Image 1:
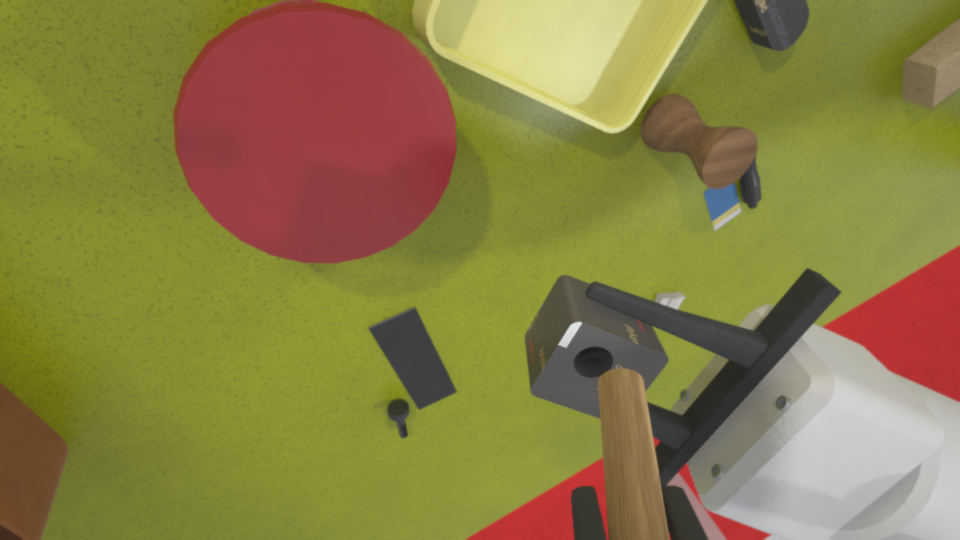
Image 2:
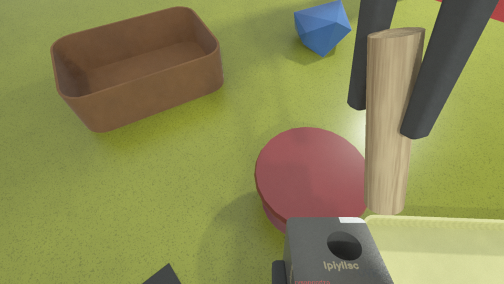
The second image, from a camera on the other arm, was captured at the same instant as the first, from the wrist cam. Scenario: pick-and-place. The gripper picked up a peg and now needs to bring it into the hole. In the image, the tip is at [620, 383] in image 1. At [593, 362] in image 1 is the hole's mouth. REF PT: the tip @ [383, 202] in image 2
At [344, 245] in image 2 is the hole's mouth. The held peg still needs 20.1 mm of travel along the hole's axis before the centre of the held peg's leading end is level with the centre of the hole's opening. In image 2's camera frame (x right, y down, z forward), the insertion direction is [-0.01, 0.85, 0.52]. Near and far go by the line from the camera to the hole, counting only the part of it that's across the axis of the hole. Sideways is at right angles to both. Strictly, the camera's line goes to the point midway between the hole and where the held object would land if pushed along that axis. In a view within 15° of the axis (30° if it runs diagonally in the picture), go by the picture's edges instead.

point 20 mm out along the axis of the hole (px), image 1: [606, 408]
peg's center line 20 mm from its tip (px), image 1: [628, 450]
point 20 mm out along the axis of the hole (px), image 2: [355, 205]
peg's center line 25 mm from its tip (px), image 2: [388, 134]
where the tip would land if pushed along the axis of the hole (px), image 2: [368, 242]
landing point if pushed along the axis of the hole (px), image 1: [604, 338]

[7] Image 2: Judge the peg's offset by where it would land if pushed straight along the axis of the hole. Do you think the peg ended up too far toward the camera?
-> No

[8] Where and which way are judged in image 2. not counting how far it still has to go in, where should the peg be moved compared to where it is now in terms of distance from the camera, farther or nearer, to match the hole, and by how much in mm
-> nearer, 6.1 mm

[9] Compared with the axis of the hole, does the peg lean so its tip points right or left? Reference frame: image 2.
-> right

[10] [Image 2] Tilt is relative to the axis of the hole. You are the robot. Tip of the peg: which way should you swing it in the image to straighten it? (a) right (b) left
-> b
